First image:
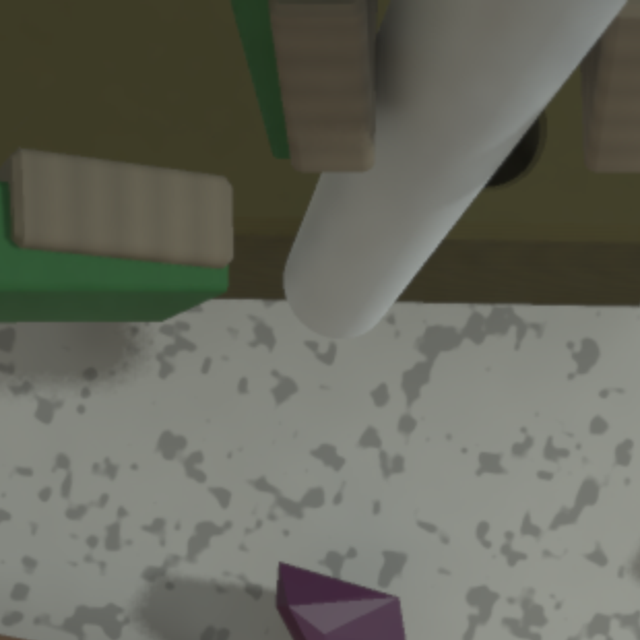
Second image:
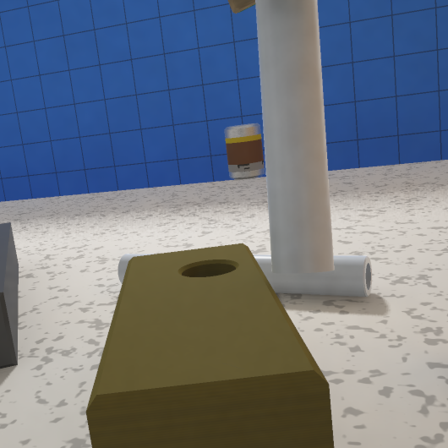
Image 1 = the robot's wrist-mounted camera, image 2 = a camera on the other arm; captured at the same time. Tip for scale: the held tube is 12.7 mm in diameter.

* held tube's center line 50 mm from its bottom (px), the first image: (423, 133)

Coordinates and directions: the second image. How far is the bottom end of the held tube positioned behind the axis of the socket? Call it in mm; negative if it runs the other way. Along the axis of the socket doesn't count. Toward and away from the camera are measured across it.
-15

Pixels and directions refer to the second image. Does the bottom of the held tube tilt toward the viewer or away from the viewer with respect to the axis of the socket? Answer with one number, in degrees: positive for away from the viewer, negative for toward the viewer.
-13
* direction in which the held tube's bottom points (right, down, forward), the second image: [0.06, 1.00, -0.02]
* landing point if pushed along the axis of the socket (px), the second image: (303, 278)
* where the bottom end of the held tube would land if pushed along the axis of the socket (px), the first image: (339, 287)
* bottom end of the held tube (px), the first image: (338, 283)
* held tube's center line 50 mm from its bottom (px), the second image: (288, 35)
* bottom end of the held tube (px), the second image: (302, 271)
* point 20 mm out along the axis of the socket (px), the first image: (491, 44)
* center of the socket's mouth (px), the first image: (484, 128)
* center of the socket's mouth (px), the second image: (208, 268)
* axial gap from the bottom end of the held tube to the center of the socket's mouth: 2 mm
